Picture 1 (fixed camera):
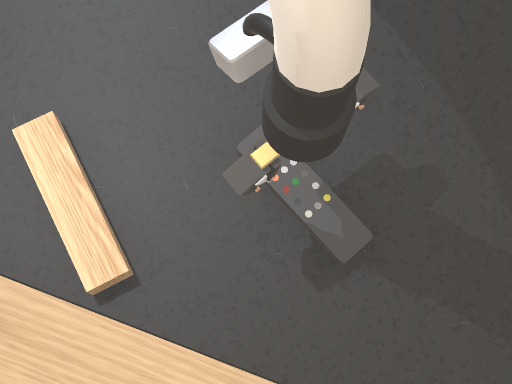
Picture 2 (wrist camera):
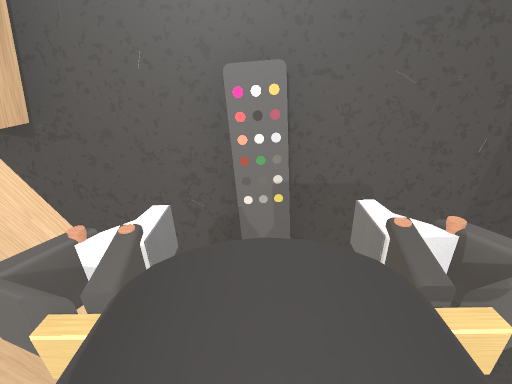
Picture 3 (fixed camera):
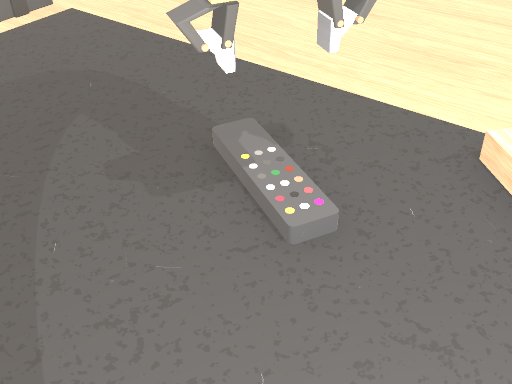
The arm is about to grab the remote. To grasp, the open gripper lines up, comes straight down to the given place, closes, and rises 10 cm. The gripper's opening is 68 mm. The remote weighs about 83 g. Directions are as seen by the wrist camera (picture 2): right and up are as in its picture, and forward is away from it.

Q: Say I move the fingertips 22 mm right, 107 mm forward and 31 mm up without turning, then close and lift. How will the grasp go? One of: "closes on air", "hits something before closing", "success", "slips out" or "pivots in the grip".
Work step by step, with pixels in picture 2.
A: Open fingertips: [244, 169] and [329, 166]
Their height above the table: 5 mm
Way in: a finger hits the remote at [241, 162].
Answer: hits something before closing

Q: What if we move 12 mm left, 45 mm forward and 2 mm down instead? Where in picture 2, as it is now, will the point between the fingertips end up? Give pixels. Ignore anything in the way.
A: [239, 217]

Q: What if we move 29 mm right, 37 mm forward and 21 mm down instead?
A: [315, 255]

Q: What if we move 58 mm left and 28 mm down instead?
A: [110, 299]

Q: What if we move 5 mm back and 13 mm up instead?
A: [263, 189]
